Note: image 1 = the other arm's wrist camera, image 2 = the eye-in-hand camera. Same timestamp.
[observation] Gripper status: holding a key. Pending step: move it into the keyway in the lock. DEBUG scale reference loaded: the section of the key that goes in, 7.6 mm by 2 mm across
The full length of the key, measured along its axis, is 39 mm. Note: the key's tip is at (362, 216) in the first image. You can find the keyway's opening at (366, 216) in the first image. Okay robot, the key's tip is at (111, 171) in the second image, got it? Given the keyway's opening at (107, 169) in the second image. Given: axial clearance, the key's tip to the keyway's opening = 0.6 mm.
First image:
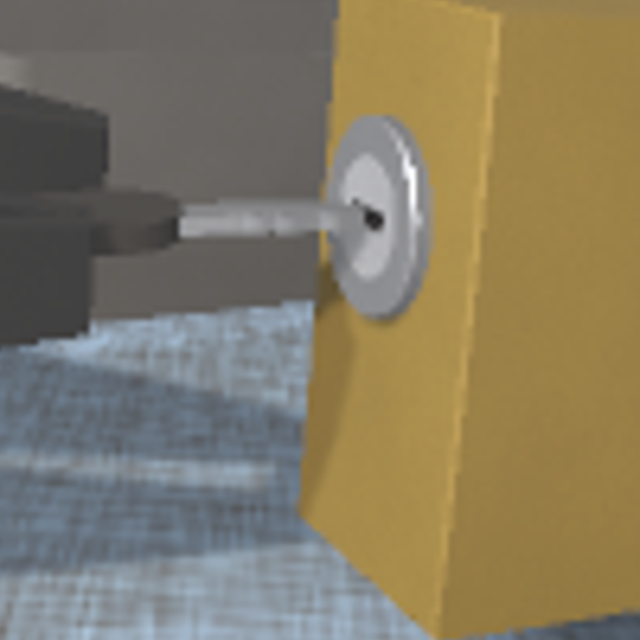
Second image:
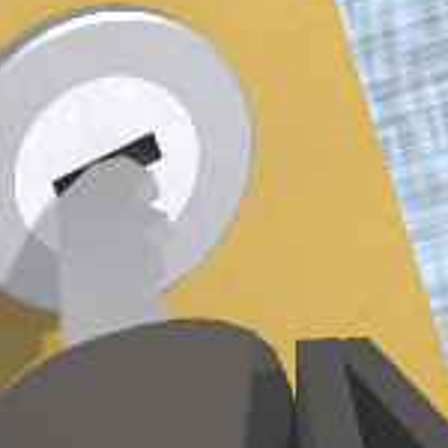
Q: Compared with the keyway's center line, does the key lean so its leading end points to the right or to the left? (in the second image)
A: Right
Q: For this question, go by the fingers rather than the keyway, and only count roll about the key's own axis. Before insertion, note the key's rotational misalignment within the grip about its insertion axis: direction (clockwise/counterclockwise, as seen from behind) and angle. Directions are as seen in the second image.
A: Counterclockwise, 14.6°
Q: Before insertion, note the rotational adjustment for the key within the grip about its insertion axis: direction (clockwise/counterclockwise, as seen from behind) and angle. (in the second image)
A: Clockwise, 14.6°
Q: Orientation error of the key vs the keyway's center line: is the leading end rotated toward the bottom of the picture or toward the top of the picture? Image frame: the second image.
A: Up
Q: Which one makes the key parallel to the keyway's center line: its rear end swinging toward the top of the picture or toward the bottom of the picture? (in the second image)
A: Up
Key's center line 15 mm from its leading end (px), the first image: (225, 219)
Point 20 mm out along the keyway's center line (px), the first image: (195, 220)
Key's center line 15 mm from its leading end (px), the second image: (123, 303)
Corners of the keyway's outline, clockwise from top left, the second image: (51, 181), (152, 130), (162, 157), (62, 208)
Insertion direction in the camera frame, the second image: [-0.31, -0.41, 0.86]
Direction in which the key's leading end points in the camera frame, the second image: [-0.01, -0.61, 0.79]
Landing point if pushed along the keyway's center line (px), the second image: (108, 168)
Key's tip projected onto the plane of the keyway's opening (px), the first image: (367, 216)
